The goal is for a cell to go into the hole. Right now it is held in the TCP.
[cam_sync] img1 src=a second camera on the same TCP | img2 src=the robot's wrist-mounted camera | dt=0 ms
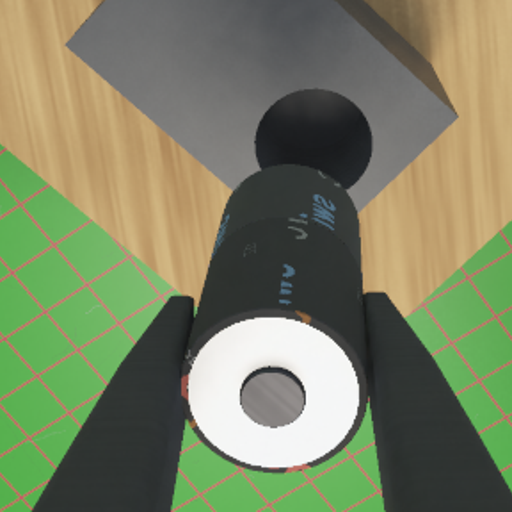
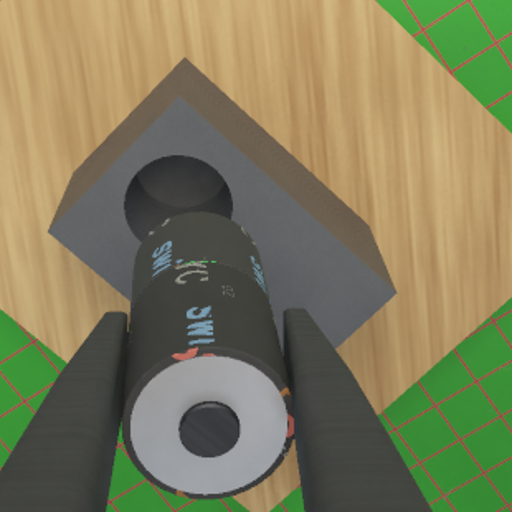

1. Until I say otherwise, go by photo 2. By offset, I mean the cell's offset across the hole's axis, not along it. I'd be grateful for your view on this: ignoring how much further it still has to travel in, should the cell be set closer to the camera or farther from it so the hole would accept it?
farther
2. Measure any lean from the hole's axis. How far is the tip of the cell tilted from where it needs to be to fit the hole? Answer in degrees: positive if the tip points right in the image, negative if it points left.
-3°
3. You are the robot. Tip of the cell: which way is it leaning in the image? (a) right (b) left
b
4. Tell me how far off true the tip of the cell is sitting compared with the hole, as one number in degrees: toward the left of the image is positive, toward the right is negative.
3°
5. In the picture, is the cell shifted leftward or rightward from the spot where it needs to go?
It's shifted rightward.
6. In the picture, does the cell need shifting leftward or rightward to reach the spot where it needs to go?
It needs shifting leftward.
